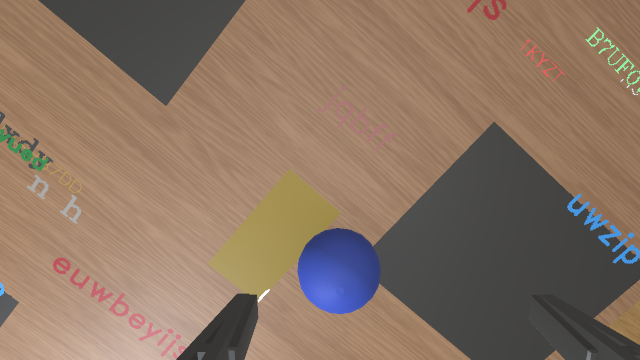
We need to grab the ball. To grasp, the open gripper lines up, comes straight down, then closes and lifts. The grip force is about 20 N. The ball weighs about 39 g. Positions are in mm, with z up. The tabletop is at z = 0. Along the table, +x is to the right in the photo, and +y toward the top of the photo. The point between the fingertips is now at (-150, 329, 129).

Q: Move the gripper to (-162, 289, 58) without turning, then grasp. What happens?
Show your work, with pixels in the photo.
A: Open fingertips: (265, 301) and (421, 301)
Their height above the table: 58 mm
Way in: clear.
Between the pads: nothing. They close 9 mm short of it.
Answer: The fingers miss it, and close on air.
